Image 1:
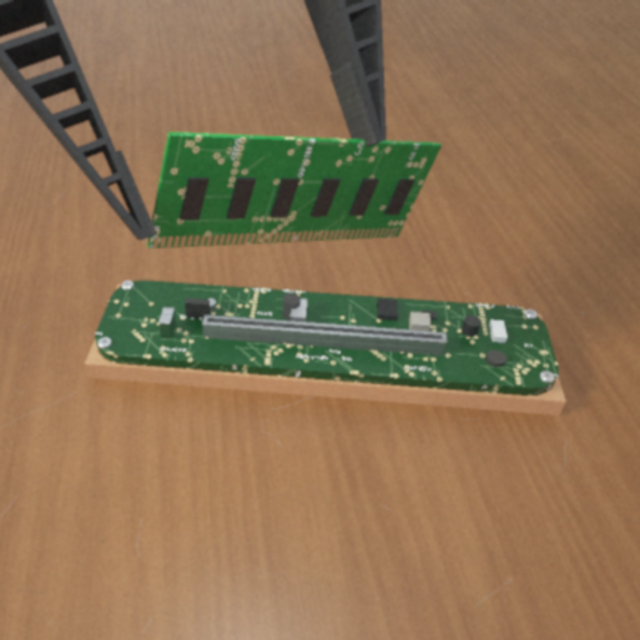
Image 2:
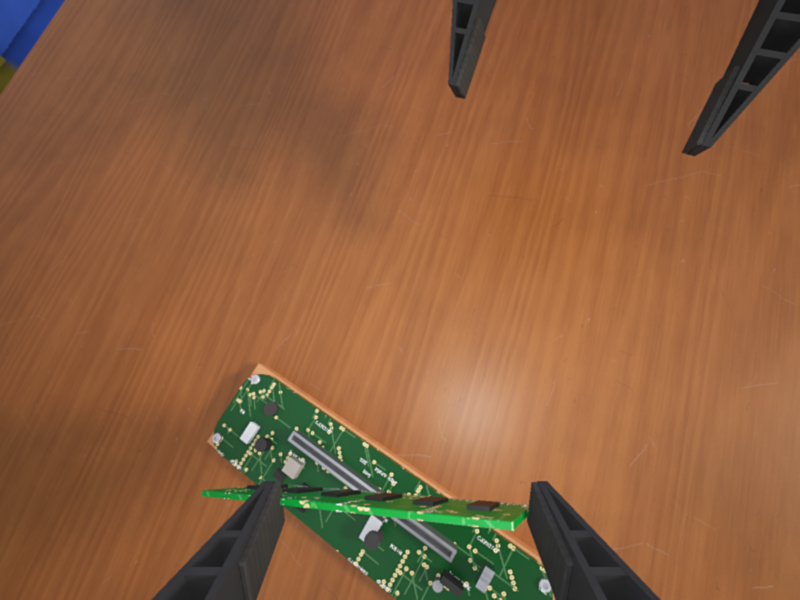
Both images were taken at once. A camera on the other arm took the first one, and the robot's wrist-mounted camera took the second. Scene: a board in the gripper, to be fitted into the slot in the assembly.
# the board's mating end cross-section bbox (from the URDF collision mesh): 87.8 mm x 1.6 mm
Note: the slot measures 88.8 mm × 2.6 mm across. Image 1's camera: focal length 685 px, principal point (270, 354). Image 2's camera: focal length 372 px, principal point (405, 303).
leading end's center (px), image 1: (284, 241)
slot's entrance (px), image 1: (323, 328)
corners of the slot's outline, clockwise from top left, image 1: (211, 317), (439, 334), (439, 339), (209, 322)
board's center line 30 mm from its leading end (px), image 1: (315, 153)
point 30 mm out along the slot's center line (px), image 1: (329, 264)
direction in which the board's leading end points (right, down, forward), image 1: [-0.27, 0.70, 0.66]
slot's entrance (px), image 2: (365, 491)
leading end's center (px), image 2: (389, 495)
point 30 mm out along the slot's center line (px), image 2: (344, 506)
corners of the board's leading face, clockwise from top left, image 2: (287, 484), (524, 504), (524, 510), (286, 489)
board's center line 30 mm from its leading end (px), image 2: (338, 504)
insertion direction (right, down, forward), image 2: [0.17, 0.28, 0.94]
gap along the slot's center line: 51.3 mm
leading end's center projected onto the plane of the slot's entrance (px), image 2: (414, 472)
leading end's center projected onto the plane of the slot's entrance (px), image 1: (280, 360)

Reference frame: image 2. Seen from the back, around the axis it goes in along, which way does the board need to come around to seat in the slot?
Clockwise

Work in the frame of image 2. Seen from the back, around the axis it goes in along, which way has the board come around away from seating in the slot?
Counterclockwise

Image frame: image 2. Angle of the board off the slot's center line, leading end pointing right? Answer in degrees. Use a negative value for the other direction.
14

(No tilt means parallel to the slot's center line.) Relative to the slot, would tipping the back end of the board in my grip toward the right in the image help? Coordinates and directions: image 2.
Yes

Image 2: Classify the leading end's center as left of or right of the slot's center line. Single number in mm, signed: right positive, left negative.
22.2

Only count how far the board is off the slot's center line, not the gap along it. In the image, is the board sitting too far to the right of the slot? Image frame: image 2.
Yes

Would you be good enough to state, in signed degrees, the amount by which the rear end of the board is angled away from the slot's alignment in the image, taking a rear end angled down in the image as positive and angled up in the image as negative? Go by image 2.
-6°

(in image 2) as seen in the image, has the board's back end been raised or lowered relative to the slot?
it's been raised.

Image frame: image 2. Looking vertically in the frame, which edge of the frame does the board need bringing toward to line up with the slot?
The bottom edge

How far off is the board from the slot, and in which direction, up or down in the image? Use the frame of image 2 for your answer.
8.6 mm up
